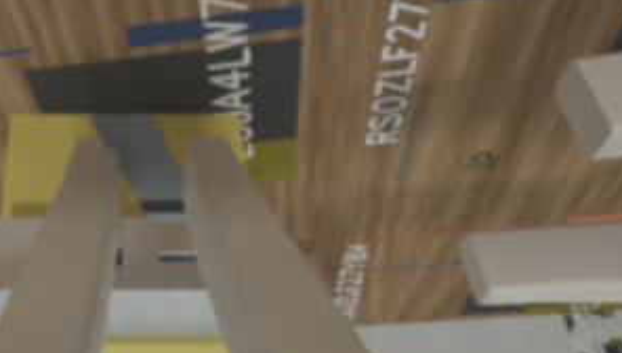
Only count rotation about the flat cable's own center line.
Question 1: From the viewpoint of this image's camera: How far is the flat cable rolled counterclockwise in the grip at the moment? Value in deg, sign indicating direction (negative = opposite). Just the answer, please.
-11

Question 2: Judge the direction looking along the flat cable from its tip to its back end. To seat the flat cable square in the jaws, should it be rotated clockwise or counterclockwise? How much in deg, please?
clockwise, 11 degrees

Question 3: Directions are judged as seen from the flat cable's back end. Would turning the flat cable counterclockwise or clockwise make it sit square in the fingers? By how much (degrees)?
counterclockwise, 11 degrees
